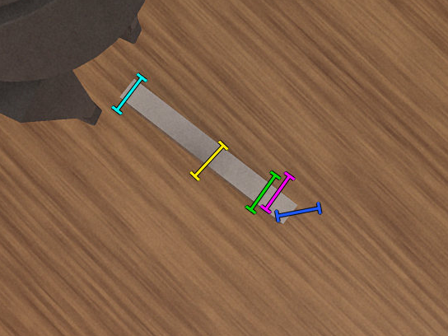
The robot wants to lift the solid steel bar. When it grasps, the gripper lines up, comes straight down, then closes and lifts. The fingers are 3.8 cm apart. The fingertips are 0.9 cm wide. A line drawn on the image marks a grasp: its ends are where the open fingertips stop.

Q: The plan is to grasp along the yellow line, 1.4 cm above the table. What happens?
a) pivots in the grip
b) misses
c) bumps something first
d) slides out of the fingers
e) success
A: e
